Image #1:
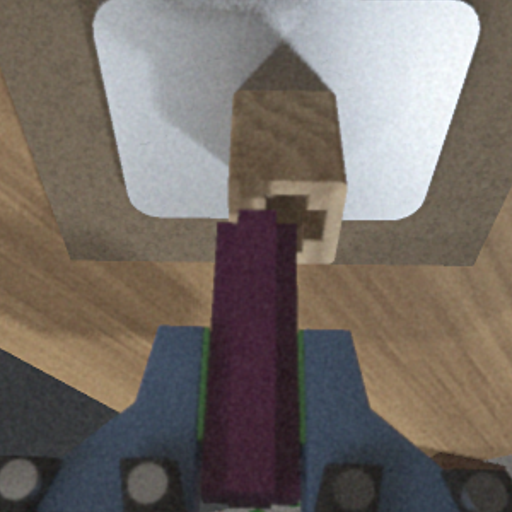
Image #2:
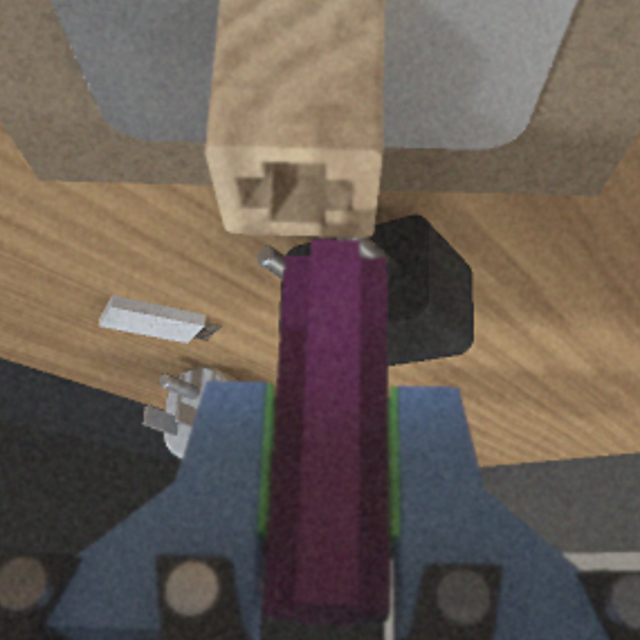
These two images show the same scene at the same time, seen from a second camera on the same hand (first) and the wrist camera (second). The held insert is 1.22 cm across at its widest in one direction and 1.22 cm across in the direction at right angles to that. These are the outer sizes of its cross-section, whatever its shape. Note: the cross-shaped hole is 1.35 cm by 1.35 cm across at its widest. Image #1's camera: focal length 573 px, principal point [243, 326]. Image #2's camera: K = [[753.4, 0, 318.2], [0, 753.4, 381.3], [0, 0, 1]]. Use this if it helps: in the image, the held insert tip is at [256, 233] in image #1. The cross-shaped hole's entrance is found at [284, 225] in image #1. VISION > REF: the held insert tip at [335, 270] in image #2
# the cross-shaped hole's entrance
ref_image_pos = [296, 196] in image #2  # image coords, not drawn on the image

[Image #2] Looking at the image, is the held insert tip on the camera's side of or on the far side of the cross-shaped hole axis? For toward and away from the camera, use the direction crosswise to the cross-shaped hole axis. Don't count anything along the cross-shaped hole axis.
far side

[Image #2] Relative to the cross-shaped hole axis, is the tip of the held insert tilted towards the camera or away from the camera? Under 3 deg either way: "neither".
away

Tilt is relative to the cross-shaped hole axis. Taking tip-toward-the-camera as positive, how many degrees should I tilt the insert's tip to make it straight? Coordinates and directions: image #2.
9 degrees
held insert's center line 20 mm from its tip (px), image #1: [253, 349]
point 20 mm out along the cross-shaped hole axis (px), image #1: [287, 318]
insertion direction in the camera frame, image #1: [0.02, -0.81, 0.59]
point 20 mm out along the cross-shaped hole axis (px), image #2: [287, 354]
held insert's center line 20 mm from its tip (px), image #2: [331, 420]
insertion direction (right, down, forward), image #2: [0.04, -0.95, 0.30]
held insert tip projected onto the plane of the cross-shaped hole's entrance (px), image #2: [336, 218]
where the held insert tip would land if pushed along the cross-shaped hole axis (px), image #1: [256, 203]
